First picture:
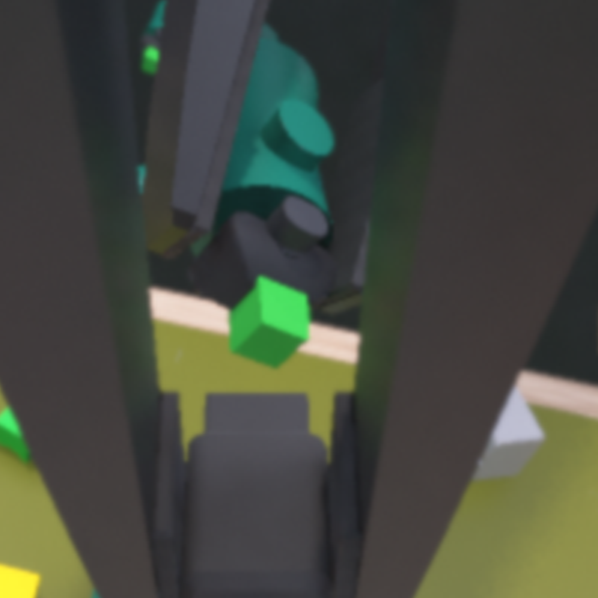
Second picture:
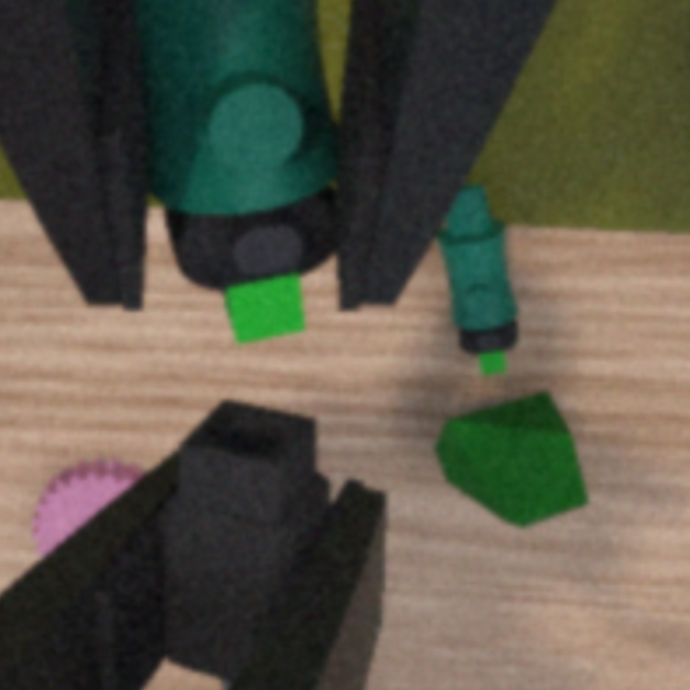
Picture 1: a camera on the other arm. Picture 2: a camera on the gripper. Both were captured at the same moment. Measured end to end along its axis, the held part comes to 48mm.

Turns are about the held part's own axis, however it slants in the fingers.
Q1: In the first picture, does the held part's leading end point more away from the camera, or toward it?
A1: toward
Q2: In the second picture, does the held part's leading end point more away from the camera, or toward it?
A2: away
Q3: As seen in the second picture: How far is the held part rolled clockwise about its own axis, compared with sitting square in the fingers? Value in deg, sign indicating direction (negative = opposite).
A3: -10
